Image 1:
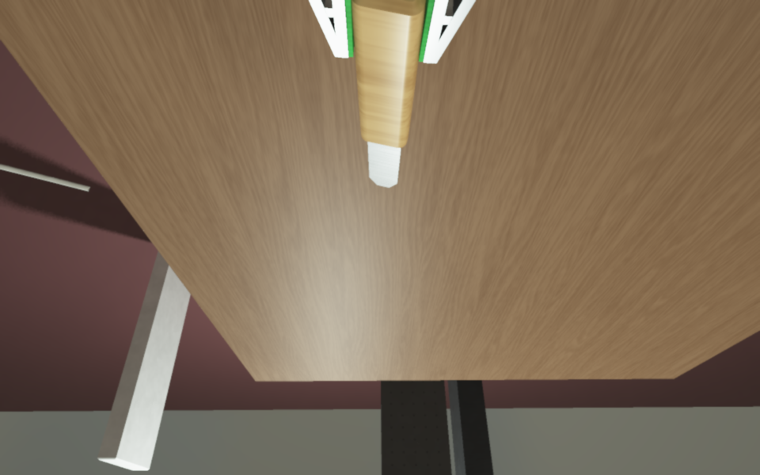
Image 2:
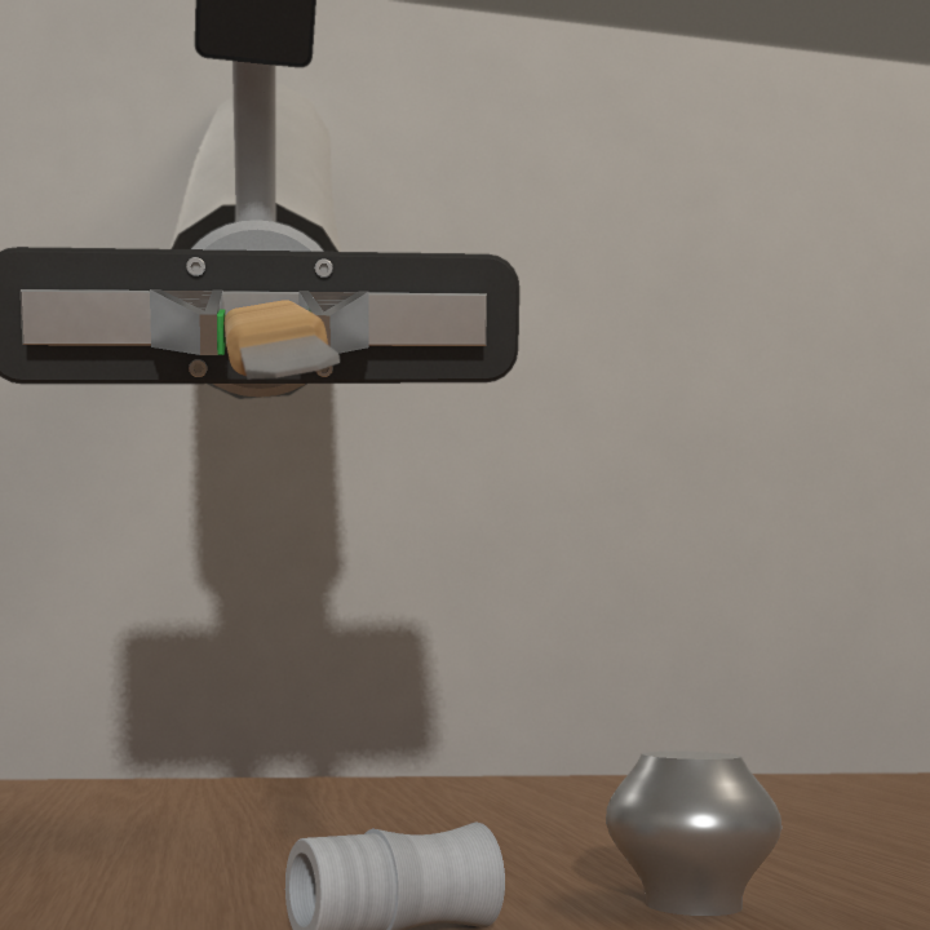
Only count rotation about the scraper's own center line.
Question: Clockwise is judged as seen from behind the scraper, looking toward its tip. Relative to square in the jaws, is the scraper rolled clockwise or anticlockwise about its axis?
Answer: clockwise
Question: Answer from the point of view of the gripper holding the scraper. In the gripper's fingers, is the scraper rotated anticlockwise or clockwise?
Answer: clockwise
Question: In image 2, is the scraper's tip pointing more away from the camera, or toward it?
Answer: toward
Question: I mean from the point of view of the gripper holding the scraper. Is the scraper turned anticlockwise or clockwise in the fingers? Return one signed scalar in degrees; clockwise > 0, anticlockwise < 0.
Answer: 10
